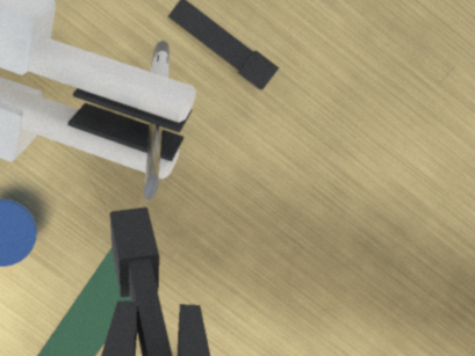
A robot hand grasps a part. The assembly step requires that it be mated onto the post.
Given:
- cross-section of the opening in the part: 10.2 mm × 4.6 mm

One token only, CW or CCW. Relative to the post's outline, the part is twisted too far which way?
CCW

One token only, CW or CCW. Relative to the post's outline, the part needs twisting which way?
CW

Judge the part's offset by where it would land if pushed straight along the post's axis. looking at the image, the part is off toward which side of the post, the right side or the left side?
the left side

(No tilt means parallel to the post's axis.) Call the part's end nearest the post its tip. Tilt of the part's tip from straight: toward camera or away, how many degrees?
Toward, 9°

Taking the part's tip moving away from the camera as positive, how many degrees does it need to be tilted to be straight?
9°

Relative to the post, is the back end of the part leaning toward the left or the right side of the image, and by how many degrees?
Toward the right side, 14 degrees

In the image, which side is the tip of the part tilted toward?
Left

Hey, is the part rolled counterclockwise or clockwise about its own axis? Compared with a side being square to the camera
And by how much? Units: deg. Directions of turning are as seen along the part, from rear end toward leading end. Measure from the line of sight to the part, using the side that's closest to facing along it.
7° clockwise

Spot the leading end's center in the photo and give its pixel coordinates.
[129, 228]

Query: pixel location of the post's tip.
[151, 187]

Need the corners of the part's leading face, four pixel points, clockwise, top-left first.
[109, 210], [147, 205], [147, 244], [111, 249]

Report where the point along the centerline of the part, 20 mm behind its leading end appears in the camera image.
[142, 288]

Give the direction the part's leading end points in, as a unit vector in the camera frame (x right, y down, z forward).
[-0.16, -0.69, 0.71]

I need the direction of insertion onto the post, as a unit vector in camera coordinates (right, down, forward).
[0.07, -0.56, 0.82]

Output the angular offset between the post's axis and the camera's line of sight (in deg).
35

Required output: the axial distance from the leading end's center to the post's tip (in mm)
19.6

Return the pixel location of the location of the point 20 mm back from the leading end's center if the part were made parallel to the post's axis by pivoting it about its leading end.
[123, 279]
